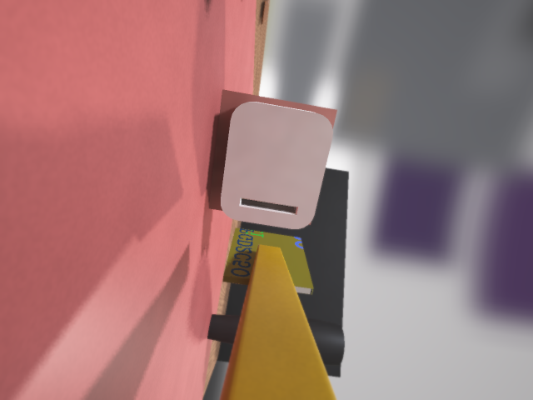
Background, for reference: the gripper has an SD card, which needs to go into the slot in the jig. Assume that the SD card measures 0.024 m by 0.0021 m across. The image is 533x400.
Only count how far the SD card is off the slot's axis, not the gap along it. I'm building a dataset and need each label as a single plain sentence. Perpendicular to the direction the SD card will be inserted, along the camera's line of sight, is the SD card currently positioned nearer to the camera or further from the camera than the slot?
It is positioned further from the camera.
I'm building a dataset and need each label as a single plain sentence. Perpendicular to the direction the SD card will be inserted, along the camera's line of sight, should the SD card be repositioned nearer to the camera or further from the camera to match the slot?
It should be repositioned nearer to the camera.
